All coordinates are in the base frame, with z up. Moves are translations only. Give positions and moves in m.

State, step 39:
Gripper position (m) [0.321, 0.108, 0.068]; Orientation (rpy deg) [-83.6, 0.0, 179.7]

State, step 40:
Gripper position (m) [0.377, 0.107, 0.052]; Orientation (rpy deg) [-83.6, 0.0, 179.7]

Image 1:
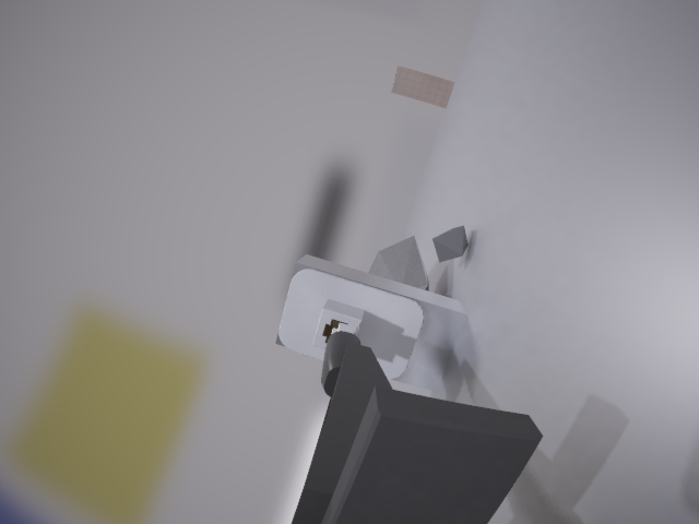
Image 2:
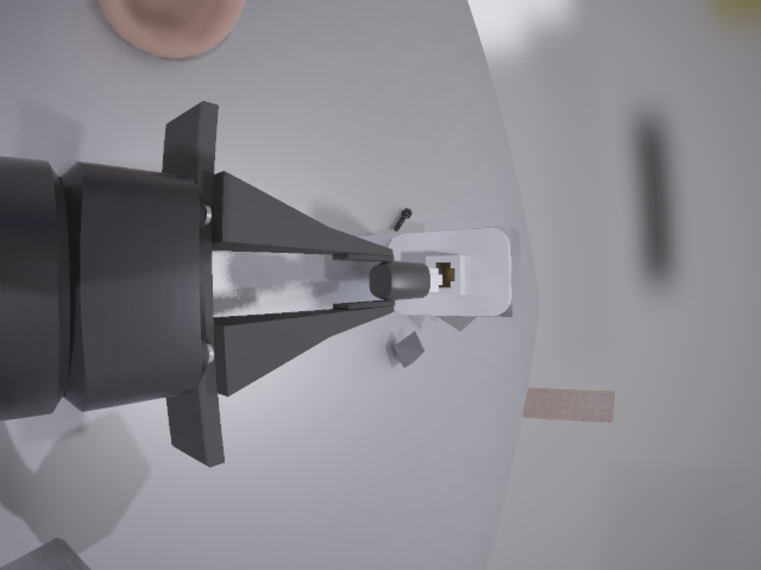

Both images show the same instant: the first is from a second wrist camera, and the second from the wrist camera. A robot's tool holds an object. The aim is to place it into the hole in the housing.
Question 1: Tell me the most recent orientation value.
[-83.6, 0.0, 179.7]
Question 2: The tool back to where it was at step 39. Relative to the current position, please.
[-0.056, 0.001, 0.016]
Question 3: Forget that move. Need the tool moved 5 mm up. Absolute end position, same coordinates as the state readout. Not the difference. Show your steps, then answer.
Now at [0.377, 0.107, 0.052]
Move by [0.000, 0.000, 0.005]
x: 0.377 + 0.000 = 0.377
y: 0.107 + 0.000 = 0.107
z: 0.052 + 0.005 = 0.057
Final answer: [0.377, 0.107, 0.057]
